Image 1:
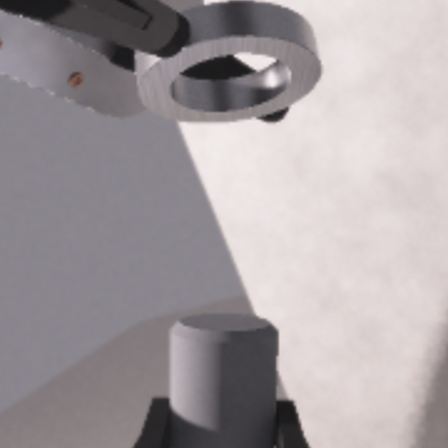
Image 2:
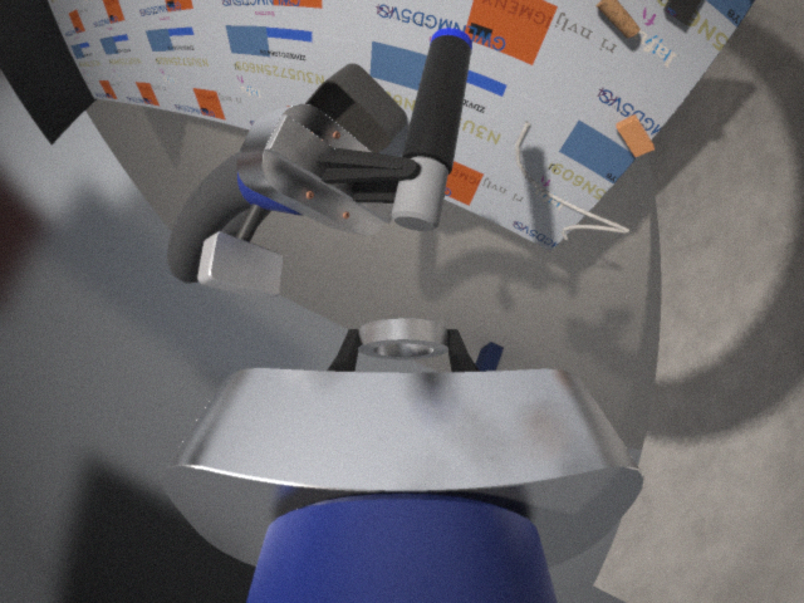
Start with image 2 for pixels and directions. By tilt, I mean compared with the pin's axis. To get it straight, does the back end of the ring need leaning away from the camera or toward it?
Away from the camera
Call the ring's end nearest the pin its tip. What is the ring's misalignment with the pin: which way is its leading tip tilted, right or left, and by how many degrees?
Left, 11 degrees
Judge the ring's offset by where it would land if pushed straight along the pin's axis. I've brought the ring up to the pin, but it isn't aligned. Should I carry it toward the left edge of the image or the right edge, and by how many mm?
The left edge, 5 mm
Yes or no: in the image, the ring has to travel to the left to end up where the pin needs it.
Yes
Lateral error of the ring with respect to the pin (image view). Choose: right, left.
Right
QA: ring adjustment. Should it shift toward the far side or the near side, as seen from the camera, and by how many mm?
Far side, 3 mm
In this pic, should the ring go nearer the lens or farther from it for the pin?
Farther
